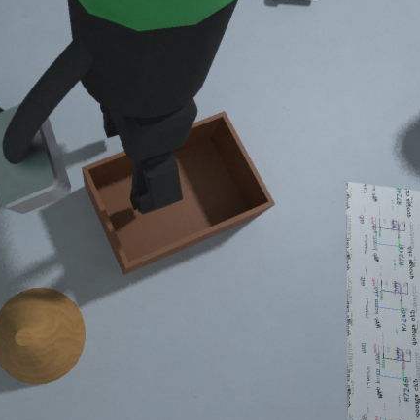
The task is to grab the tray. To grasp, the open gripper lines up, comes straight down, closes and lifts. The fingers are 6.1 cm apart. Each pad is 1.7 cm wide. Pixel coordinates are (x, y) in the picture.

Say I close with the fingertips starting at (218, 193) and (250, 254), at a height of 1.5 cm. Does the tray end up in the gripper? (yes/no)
yes
